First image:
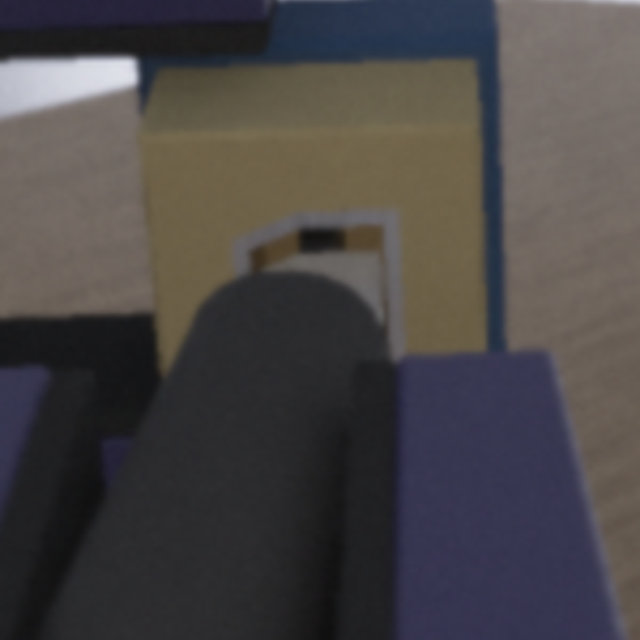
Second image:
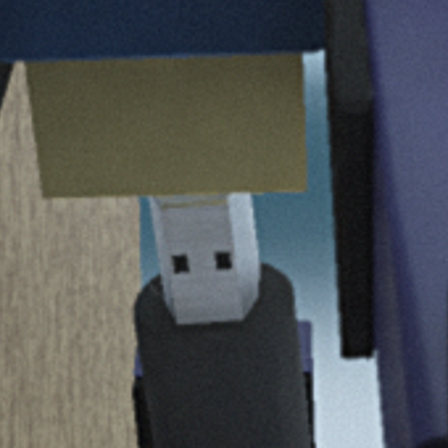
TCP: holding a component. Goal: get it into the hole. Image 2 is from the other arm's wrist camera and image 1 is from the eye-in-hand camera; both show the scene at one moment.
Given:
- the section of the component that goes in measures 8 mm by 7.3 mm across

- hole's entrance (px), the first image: (319,295)
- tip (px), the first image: (318,321)
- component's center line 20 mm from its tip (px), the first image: (272,457)
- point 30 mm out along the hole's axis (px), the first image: (296,536)
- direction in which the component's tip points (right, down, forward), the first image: [0.03, -0.42, 0.91]
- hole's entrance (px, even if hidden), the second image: (182,124)
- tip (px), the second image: (196,179)
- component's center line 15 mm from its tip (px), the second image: (216,324)
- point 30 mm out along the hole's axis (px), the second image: (204,397)
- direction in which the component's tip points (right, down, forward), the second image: [-0.09, -0.91, -0.40]
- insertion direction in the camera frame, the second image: [-0.03, -0.89, -0.46]
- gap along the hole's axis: 5.6 mm
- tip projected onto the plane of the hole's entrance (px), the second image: (192,123)
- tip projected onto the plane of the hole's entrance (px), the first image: (321,283)

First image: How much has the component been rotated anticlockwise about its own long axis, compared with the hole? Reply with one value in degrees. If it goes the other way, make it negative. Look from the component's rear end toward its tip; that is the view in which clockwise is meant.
0.0

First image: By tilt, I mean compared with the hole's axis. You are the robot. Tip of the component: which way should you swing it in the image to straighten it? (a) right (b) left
b

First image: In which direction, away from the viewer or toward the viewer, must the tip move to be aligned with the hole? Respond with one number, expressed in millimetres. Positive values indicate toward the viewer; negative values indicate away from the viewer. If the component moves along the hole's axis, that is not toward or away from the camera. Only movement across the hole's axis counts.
-0.8

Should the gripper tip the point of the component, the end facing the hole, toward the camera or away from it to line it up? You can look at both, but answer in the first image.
Toward the camera

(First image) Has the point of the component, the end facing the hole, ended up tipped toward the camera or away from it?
Away from it

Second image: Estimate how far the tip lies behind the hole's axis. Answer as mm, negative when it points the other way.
0.1
